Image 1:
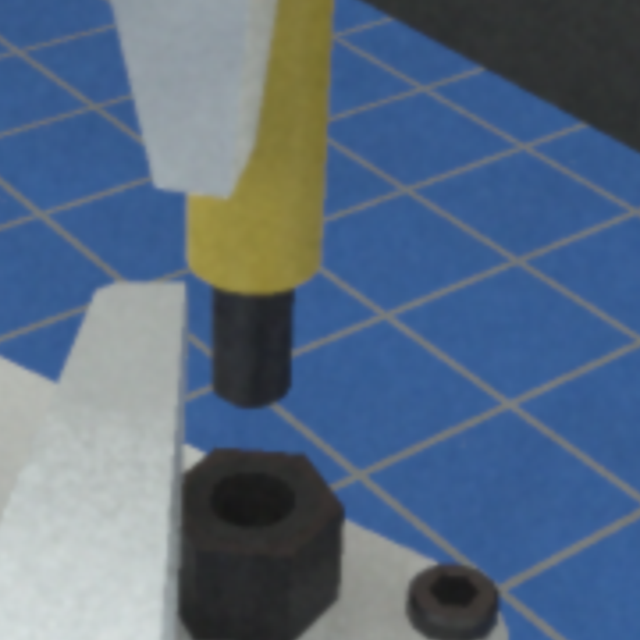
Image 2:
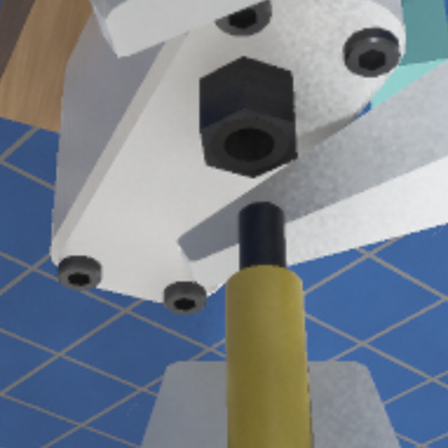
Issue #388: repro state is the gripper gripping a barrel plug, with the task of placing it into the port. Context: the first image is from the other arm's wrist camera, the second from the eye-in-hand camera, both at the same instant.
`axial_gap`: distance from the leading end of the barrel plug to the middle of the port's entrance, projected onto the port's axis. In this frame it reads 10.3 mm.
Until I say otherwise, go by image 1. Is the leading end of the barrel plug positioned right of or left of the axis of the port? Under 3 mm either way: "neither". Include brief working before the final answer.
Leading end at (250, 392), port at (252, 500)
Gap along the axis ≈ 10.3 mm
Pushed straight in, it lands at (247, 510)
Its miss has a component of 4.3 px left
Scale that way ≈ 13.96 px/mm
Offset = 4.3 / 13.96 = 0.3 mm
Answer: neither

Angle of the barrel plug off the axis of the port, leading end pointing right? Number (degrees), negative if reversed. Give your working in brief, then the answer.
Leading end at (250, 392)
20 mm back along its center line: (257, 136)
If it were straight, that would be at (257, 136)
The difference has a component of 0.0 px right
At about 15.73 px/mm, that's 0.0 / 15.73 = 0.0 mm
Its rear end leans asin(0.0 / 20) = 0° that way
Answer: 0

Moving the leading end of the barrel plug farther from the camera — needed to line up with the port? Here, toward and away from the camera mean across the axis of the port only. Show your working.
Image 1: leading end at (250, 392), port at (252, 500)
Image 2: leading end at (261, 211), port at (249, 144)
Let g be the gap along the axis, d the offset away from image 1's camera, and s the offset to the right in image 1
s ≈ -0.3 mm
In image 1 it looks 7.3 mm out along the axis: 0.77 g + 0.63 d = 7.3
In image 2 it looks 1.2 mm across the axis (right is positive): -0.99 d - 0.15 s = 1.2
Solving: g = 10.4 mm, d = -1.2 mm
Answer: yes

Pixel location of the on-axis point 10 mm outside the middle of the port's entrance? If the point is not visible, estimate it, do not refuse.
(255, 386)

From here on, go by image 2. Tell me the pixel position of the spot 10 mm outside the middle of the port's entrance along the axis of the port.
(251, 208)

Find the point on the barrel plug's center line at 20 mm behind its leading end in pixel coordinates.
(266, 355)

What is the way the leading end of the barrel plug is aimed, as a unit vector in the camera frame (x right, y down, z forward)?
[0.00, -0.82, 0.57]

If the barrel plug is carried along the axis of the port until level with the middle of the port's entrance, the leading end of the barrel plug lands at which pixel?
(258, 145)

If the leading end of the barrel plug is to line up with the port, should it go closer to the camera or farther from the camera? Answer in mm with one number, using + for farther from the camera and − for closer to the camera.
-0.1
